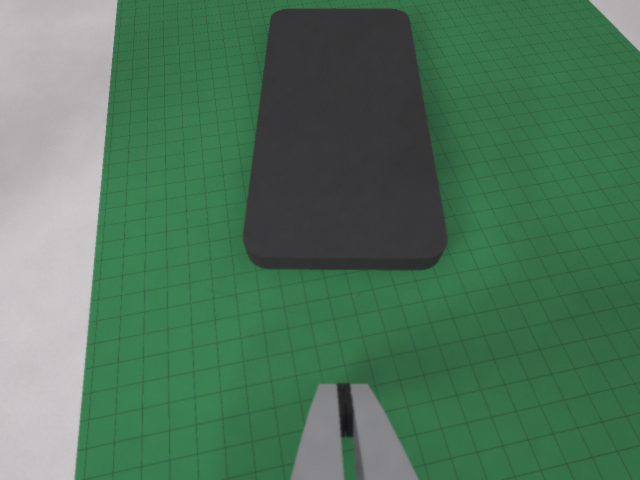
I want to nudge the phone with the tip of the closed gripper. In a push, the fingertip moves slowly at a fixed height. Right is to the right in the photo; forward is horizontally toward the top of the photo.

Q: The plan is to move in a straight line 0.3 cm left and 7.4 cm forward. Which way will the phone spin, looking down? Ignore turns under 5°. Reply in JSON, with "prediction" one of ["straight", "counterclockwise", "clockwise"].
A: {"prediction": "straight"}
